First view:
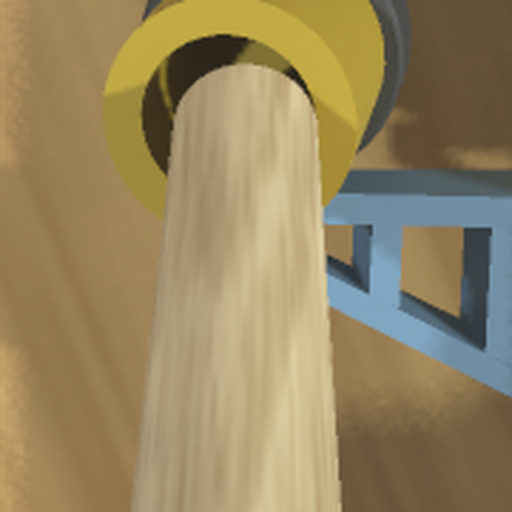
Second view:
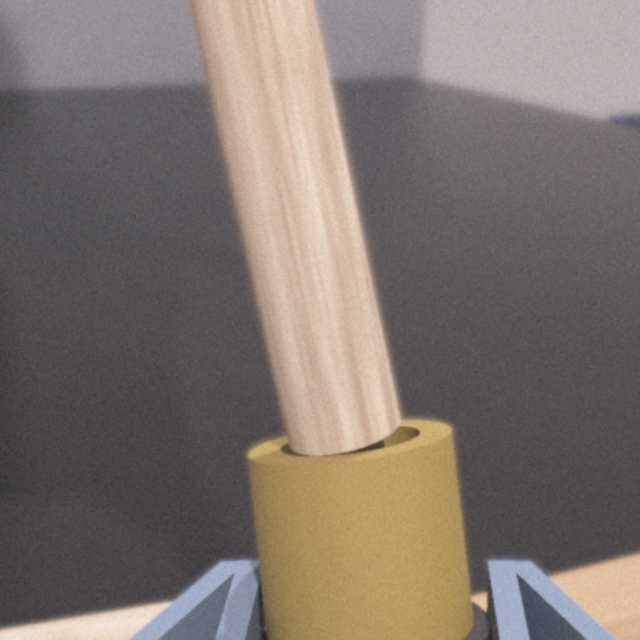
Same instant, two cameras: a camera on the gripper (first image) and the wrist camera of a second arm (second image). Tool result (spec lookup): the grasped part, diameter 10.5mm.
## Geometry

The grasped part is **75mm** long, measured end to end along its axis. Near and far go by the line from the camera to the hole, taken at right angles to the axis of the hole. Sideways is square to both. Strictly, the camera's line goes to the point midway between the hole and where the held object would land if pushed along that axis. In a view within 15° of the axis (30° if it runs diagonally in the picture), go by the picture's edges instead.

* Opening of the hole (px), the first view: (228, 121)
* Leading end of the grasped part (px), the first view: (245, 131)
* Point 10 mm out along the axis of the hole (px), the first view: (200, 167)
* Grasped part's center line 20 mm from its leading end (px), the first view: (242, 263)
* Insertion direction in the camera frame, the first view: [0.18, -0.17, 0.97]
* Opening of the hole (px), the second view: (350, 440)
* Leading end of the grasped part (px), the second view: (345, 431)
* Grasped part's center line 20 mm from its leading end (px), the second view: (298, 217)
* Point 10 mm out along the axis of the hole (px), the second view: (338, 332)
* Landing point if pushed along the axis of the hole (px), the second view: (346, 443)
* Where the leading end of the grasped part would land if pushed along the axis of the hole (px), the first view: (248, 126)

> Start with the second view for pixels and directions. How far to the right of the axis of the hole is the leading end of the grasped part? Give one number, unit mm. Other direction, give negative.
-0.4

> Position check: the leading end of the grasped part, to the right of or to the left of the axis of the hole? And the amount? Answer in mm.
Left, 0.4 mm

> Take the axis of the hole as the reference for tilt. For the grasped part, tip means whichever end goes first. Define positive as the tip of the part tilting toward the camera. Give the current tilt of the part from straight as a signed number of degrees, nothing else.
-10

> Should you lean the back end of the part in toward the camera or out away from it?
away

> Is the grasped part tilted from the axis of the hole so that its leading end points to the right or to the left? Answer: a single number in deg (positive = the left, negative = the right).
-6

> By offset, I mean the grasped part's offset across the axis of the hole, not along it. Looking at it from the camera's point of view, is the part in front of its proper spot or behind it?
front
